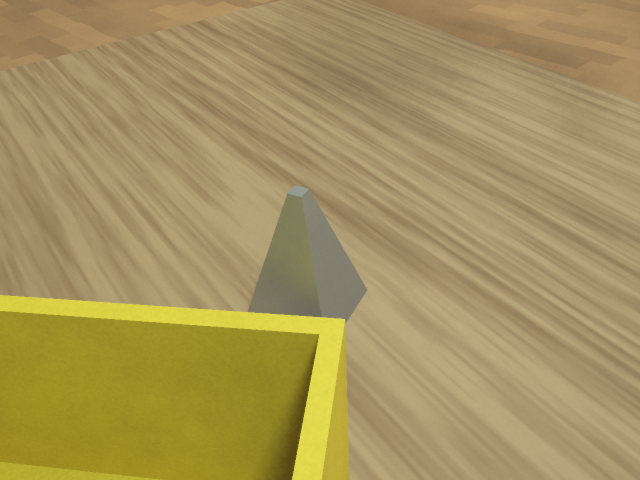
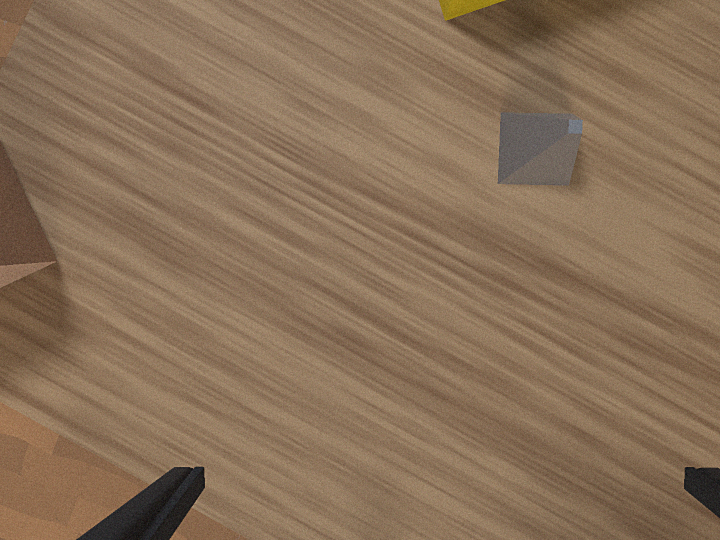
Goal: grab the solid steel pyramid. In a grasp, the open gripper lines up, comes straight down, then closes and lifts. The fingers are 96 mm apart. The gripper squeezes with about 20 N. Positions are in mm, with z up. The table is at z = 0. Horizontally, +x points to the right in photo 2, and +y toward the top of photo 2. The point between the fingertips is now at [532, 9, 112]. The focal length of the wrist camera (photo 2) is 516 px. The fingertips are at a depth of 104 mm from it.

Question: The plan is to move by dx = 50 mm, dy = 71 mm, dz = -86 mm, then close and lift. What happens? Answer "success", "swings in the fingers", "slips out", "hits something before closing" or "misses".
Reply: misses

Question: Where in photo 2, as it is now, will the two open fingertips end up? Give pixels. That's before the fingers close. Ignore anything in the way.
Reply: [419, 176] and [692, 171]

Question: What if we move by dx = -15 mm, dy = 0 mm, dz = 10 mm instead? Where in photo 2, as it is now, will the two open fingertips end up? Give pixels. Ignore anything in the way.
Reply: [110, 500] and [632, 501]

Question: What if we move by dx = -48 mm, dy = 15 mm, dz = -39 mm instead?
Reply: [83, 359] and [425, 357]

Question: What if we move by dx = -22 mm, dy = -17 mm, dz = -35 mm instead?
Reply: [170, 475] and [521, 475]

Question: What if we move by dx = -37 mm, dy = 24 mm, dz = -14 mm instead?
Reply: [63, 346] and [481, 343]

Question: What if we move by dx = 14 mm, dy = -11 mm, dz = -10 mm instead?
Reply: [281, 502] and [716, 503]
